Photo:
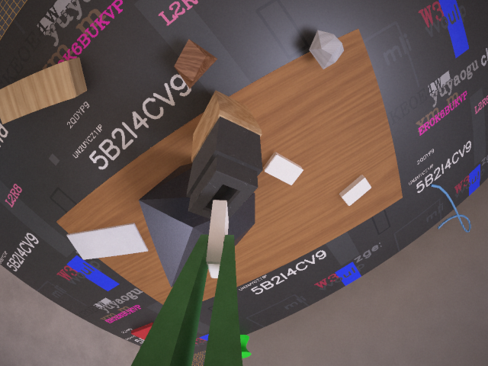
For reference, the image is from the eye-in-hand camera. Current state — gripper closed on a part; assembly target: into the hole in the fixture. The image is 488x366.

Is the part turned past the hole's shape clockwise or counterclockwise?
counterclockwise
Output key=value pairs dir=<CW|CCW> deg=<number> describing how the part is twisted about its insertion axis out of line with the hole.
dir=CCW deg=30
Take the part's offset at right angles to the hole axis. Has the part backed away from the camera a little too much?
Yes
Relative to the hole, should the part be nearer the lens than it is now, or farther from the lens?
Nearer
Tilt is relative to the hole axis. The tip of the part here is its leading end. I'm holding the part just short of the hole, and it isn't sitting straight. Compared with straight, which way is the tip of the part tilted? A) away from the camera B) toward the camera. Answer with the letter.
B
